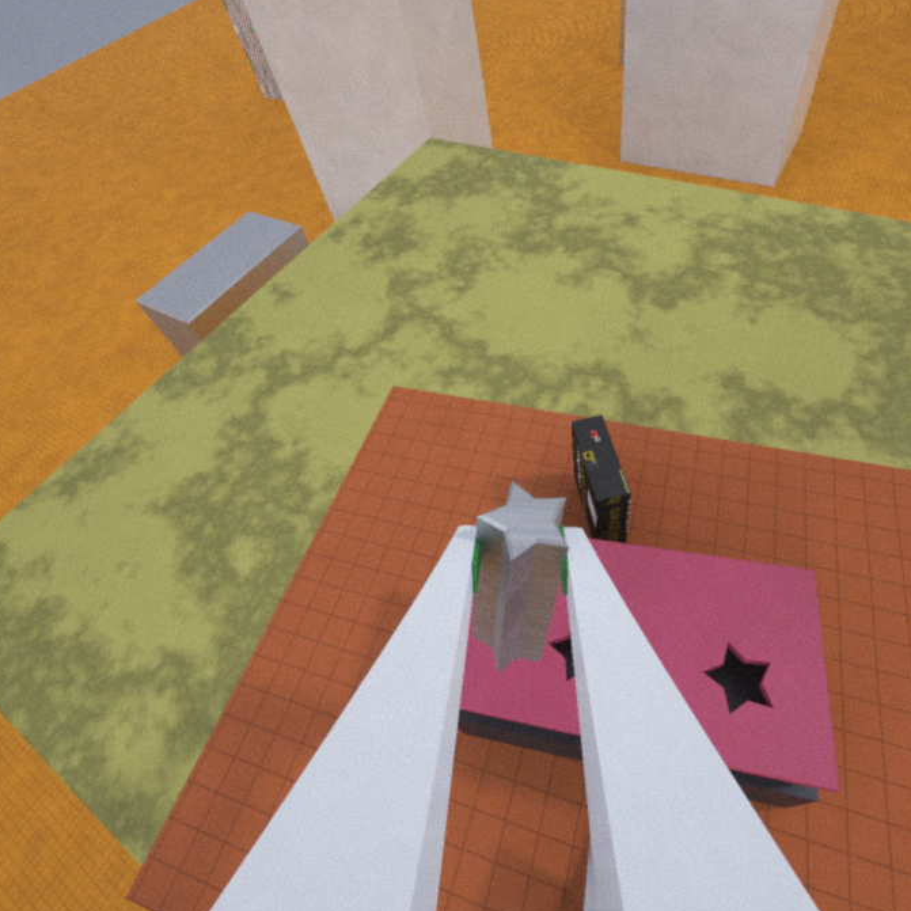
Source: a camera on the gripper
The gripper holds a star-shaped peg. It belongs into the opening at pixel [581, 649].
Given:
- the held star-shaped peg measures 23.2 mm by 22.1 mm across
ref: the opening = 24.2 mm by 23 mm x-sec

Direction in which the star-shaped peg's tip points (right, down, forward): [-0.05, 0.71, 0.70]
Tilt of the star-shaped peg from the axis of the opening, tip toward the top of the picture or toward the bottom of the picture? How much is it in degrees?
Down, 8°
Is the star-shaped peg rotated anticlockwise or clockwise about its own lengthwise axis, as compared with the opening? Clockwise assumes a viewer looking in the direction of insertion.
Anticlockwise
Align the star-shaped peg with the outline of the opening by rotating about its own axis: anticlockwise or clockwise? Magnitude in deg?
Clockwise, 11°
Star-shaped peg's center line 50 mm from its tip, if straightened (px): [486, 583]
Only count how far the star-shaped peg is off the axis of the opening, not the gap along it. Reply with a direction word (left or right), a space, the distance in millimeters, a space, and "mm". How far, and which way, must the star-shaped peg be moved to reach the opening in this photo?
right 23.0 mm
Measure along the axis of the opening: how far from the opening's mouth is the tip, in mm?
Unclear when looking along the axis: probably 25 to 50 mm. A side view would help.
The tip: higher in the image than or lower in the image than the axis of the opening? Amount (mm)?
Lower, 4.9 mm
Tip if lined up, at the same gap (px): [579, 620]
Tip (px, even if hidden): [509, 639]
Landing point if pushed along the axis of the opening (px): [520, 665]
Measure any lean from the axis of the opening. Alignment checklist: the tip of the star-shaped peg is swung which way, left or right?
left
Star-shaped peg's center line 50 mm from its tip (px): [521, 558]
